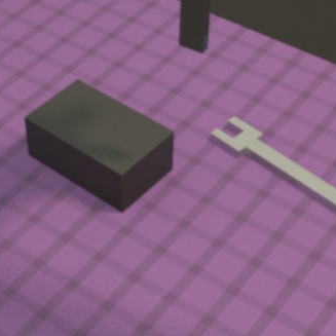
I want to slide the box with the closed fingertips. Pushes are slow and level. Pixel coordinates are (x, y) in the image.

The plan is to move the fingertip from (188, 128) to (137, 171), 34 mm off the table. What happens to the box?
It slides, and turns clockwise by about 35° (seen from above).
